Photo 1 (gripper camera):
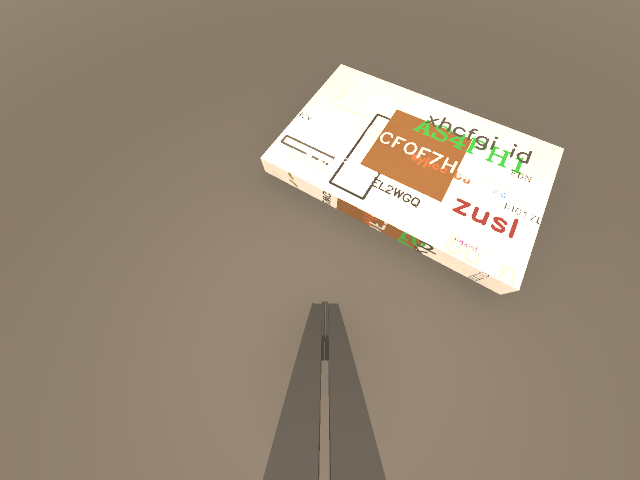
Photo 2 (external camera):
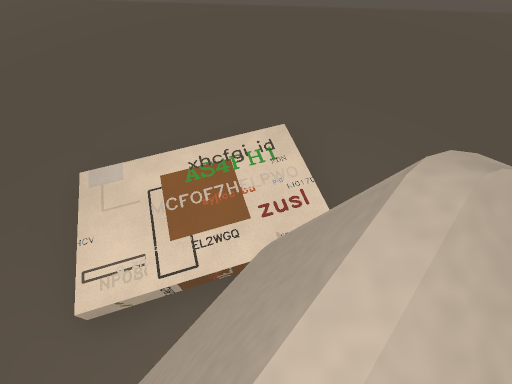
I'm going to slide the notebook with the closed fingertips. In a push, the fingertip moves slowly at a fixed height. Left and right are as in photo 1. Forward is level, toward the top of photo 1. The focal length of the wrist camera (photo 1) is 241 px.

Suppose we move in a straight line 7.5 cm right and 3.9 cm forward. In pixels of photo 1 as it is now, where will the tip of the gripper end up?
(477, 230)

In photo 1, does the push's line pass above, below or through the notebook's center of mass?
Below it

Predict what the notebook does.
It slides, and turns counterclockwise by about 20° (seen from above).
